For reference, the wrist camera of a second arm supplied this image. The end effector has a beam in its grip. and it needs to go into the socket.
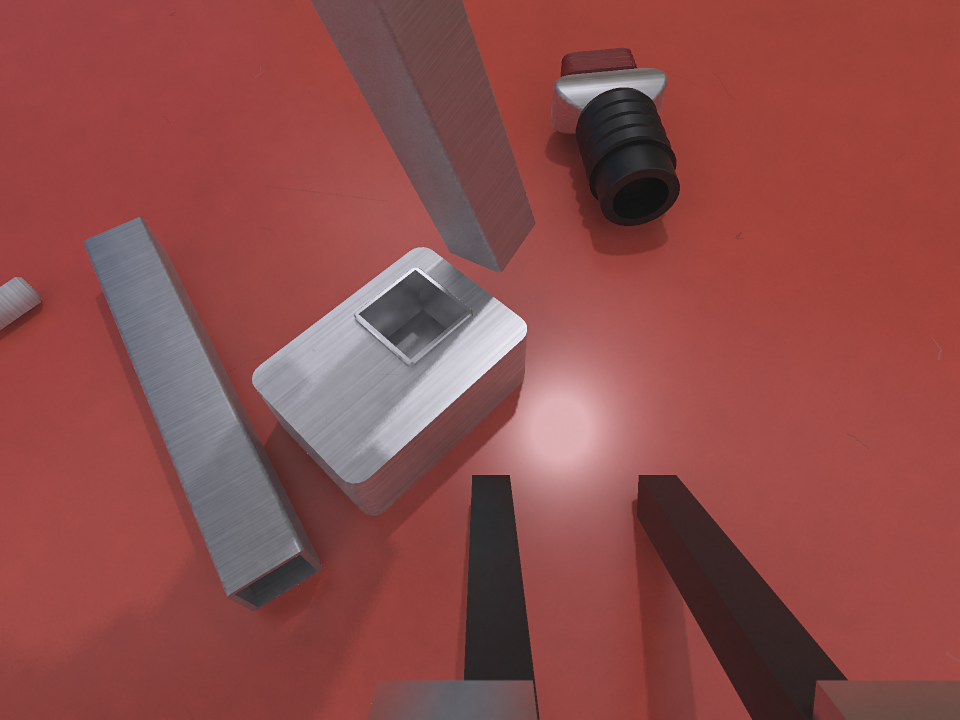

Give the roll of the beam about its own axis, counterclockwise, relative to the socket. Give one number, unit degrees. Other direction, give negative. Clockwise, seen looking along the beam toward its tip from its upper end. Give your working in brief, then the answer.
Across its tip, its midline runs from (473, 262) to (509, 210)
Matched to the socket, that would run from (469, 260) to (513, 212)
So it's rolled about 9° counterclockwise
Answer: +9
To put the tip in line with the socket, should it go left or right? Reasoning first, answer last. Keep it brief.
Tip at (491, 236), socket at (413, 312)
Gap along the axis ≈ 3.6 mm
Pushed straight in, it lands at (491, 244)
Its miss has a component of 85.6 px right
Scale that way ≈ 3.44 px/mm
Offset = 85.6 / 3.44 = 24.9 mm
Answer: left
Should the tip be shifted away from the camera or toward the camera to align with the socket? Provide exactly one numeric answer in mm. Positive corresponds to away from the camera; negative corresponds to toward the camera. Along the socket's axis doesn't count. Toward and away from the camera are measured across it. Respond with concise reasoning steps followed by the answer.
Tip at (491, 236), socket at (413, 312)
Gap along the axis ≈ 3.6 mm
Pushed straight in, it lands at (491, 244)
Its miss has a component of 59.5 px away from the camera
Scale that way ≈ 2.71 px/mm
Offset = 59.5 / 2.71 = 22.0 mm
Answer: -22.0
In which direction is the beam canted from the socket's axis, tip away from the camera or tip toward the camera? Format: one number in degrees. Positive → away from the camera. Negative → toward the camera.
+3
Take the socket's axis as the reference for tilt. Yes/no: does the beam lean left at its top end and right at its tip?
yes
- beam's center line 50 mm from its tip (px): (433, 104)
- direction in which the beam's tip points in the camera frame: [0.28, 0.44, 0.86]
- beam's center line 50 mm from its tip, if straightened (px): (488, 86)
